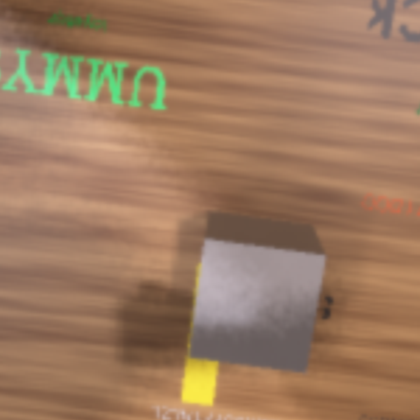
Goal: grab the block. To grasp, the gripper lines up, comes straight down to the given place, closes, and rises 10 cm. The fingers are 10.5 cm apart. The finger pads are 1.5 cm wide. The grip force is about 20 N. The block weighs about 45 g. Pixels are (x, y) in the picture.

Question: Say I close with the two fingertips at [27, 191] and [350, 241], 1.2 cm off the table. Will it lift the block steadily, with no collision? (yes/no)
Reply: no
